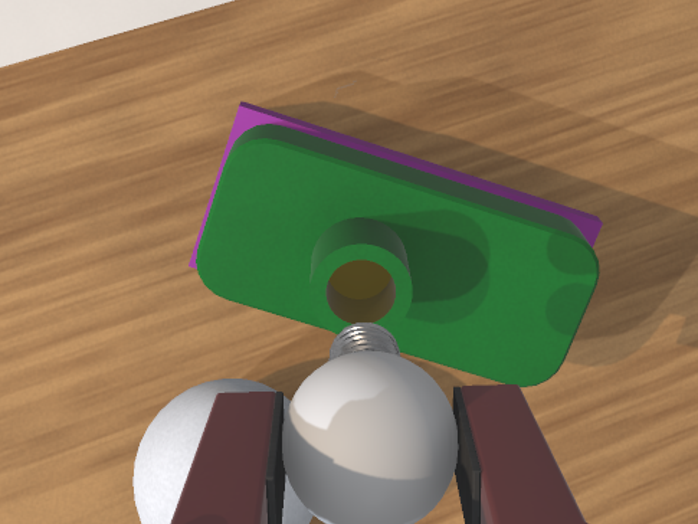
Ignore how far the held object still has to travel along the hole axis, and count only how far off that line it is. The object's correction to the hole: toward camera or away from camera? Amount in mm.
Toward camera, 0.7 mm.
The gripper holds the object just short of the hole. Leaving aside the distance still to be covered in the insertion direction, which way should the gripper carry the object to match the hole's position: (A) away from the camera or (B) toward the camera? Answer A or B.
B
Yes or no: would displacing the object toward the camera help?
Yes
